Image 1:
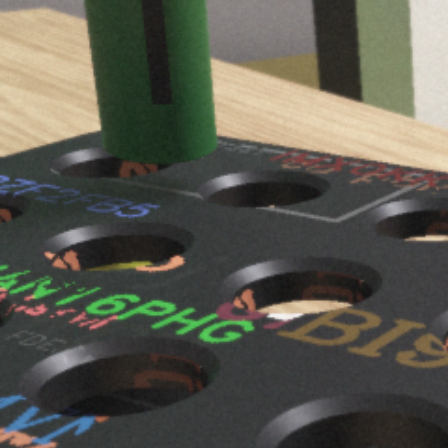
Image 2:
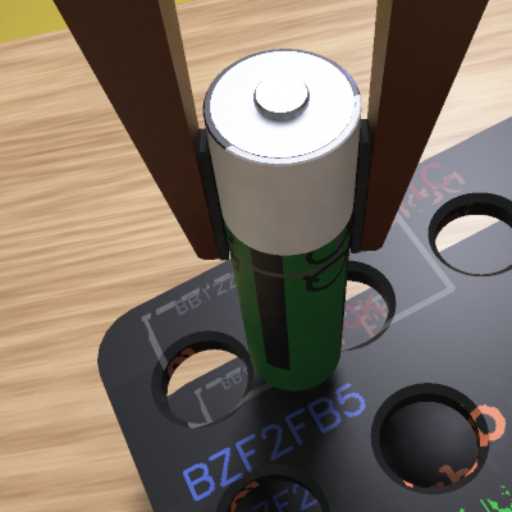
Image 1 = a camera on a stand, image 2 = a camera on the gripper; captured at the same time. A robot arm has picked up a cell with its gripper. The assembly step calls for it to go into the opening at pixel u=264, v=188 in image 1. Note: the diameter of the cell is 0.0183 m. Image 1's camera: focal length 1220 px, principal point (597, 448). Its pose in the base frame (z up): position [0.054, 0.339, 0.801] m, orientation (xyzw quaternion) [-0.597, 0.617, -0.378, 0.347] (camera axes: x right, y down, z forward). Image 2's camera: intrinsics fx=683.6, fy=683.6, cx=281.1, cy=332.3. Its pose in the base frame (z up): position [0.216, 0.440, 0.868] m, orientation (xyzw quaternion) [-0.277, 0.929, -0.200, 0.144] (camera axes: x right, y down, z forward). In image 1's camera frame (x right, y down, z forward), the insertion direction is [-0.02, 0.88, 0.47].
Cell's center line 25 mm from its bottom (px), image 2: (291, 283)
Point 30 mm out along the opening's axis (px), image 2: (330, 221)
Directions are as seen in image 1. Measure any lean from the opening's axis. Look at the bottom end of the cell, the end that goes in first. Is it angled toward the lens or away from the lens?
away
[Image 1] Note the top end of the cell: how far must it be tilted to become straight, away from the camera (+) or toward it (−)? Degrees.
6°
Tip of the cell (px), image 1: (161, 145)
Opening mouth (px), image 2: (343, 304)
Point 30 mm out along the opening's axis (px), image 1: (244, 5)
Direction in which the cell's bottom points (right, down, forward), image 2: [0.04, 0.46, 0.89]
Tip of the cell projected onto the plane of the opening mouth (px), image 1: (167, 187)
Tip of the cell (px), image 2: (295, 349)
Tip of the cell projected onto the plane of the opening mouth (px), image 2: (299, 363)
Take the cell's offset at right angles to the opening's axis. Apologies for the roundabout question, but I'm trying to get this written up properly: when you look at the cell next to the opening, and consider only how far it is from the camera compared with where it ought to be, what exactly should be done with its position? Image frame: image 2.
Move it farther from the camera
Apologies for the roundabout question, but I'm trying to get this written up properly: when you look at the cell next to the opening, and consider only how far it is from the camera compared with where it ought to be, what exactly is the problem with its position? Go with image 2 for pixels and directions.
It's too close to the camera
